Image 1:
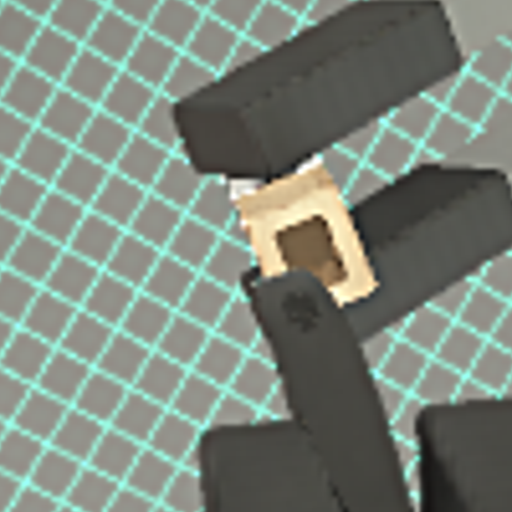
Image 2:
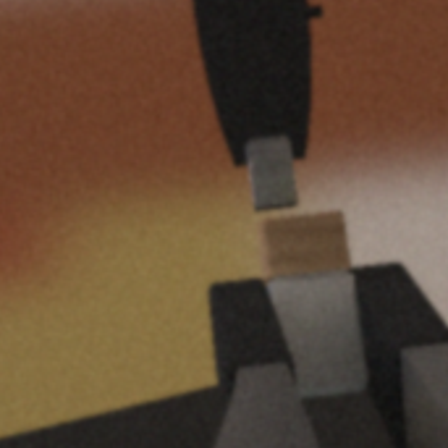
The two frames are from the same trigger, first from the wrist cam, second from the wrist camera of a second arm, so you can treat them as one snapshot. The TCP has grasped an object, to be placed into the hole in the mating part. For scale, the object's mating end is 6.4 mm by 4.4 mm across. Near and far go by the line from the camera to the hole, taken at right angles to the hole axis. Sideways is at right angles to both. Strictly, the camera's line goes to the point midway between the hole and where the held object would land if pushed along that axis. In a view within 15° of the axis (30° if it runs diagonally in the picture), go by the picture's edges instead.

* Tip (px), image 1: x=284, y=304
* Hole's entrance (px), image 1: x=311, y=256
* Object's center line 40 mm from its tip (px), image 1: x=353, y=469
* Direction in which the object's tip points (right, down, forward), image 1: [-0.04, -0.24, 0.97]
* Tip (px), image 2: x=276, y=207
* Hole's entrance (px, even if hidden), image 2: x=298, y=219
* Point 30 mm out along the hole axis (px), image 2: x=270, y=17
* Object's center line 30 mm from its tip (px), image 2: x=251, y=12
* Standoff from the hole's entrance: 3 mm
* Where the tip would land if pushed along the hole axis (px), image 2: x=278, y=225
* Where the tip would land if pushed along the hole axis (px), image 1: x=280, y=295

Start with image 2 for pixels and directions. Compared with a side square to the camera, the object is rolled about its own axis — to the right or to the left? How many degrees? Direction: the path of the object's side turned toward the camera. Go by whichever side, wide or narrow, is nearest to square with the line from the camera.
Hard to tell from this view: probably between 5° left and 23° right. A closer look or another angle would help.

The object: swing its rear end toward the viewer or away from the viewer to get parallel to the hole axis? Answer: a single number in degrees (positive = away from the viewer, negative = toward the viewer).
-1

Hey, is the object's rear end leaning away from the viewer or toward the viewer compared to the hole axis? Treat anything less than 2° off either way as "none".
none

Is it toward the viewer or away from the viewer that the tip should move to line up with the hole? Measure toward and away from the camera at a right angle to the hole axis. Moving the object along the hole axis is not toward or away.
Toward

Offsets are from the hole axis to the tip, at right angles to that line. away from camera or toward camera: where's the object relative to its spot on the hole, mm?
away from camera, 4 mm

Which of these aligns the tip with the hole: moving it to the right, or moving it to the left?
Right

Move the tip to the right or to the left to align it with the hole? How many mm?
Right, 3 mm
